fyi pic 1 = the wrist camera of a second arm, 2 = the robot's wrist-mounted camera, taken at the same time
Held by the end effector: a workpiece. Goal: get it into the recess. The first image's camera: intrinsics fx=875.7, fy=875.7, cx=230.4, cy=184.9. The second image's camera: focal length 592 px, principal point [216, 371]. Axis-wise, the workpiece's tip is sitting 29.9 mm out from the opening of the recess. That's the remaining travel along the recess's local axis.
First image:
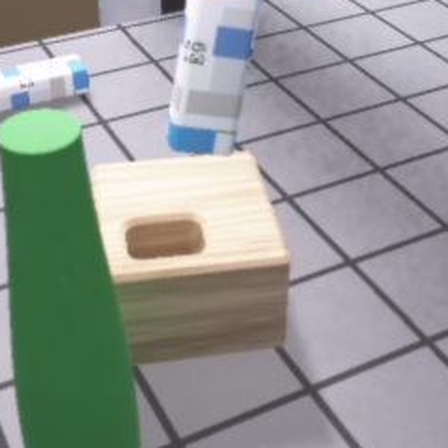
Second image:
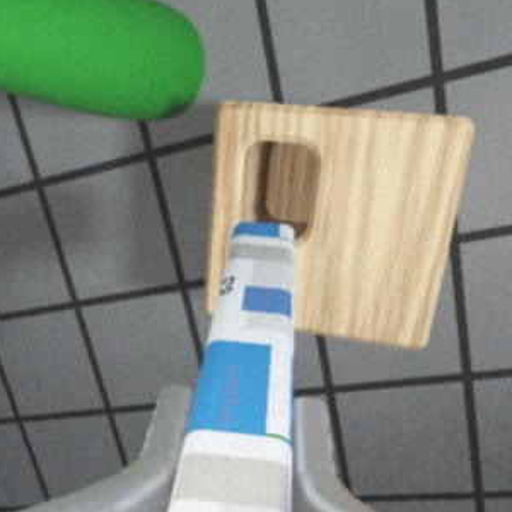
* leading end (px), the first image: [198, 147]
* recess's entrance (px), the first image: [164, 235]
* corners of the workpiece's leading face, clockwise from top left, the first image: [167, 137], [223, 143], [230, 157], [171, 151]
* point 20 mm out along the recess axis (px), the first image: [162, 184]
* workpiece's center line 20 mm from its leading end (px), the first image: [209, 86]
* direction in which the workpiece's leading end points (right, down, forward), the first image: [-0.18, 0.91, 0.37]
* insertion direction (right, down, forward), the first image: [0.00, 0.82, 0.57]
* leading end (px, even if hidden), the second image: [261, 263]
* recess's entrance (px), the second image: [274, 192]
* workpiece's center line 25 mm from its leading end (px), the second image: [254, 317]
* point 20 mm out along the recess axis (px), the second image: [257, 201]
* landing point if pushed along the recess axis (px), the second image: [285, 240]
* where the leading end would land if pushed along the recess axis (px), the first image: [200, 223]

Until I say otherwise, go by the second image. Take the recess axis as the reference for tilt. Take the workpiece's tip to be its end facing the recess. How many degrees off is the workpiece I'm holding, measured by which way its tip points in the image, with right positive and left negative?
-10°

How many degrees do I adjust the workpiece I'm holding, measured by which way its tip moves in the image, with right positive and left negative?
10°

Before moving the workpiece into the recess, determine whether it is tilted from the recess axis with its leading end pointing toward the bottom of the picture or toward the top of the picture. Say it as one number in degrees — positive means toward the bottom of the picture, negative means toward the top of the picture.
-13

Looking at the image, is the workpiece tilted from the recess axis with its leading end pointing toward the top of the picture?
yes

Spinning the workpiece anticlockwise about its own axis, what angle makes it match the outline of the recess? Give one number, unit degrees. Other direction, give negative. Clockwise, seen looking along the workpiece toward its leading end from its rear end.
1

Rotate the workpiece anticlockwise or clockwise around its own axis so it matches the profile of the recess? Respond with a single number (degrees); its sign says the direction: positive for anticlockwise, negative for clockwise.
1

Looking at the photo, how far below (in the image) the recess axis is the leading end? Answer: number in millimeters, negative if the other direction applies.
12.5

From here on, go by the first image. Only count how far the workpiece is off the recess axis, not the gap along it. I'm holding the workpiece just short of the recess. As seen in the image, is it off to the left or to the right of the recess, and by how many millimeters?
To the right, 11.7 mm
